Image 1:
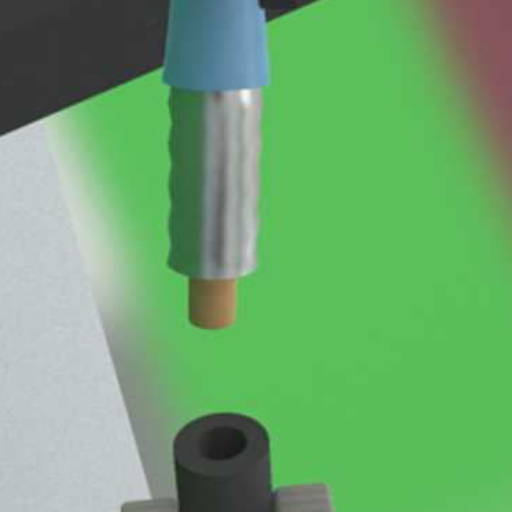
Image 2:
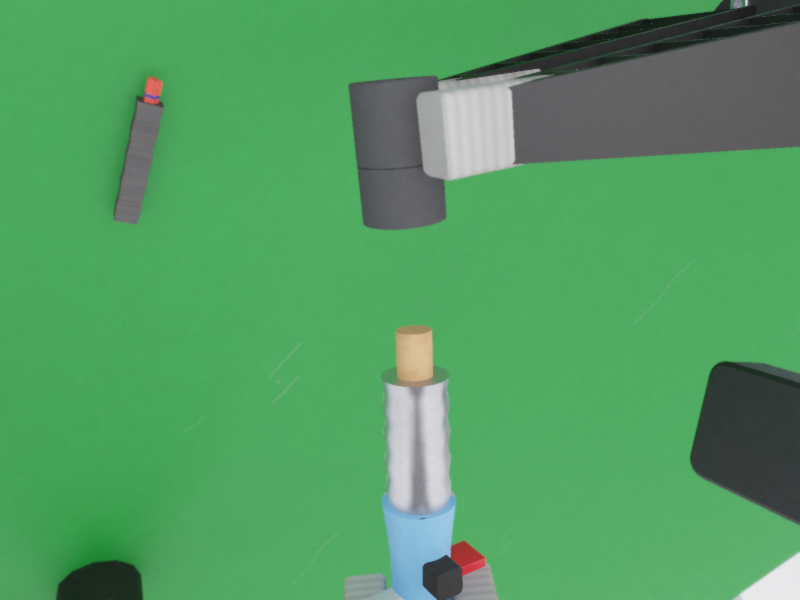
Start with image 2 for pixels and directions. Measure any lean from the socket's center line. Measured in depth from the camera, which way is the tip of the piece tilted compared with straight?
Away from the camera
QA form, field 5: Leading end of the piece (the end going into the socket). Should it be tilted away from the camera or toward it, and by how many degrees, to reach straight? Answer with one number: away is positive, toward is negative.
-7°
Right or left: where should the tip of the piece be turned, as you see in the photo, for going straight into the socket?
left
